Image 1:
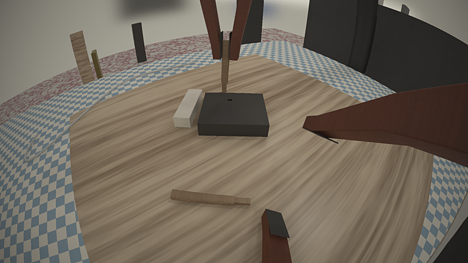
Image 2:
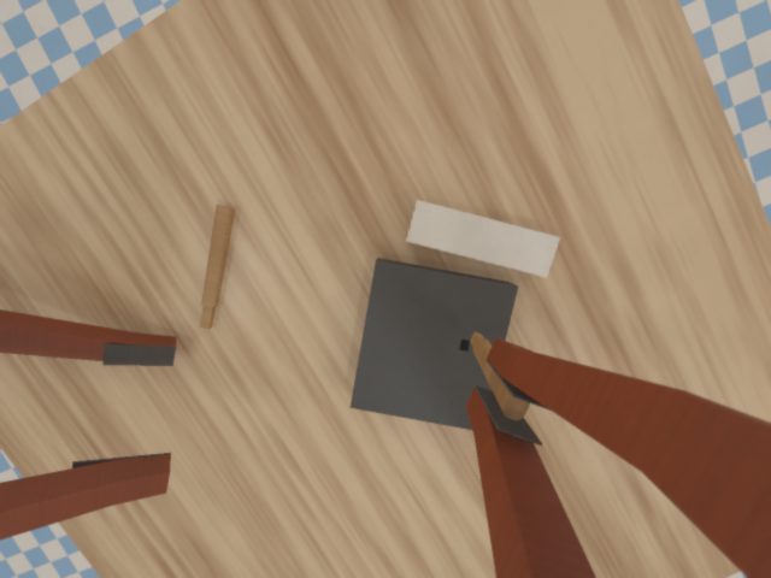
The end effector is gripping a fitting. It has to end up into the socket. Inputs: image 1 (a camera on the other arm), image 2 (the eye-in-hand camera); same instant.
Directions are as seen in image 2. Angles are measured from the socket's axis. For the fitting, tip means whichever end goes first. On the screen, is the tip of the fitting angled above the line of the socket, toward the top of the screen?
Yes
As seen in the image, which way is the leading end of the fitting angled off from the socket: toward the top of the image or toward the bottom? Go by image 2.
top
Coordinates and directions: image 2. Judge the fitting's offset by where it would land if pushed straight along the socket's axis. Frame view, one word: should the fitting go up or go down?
down
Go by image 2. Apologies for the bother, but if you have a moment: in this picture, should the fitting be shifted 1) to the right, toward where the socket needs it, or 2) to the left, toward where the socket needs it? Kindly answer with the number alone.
2
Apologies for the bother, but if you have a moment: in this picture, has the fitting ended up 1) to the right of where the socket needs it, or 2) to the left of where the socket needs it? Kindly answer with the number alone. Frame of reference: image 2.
1
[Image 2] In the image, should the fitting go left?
Yes
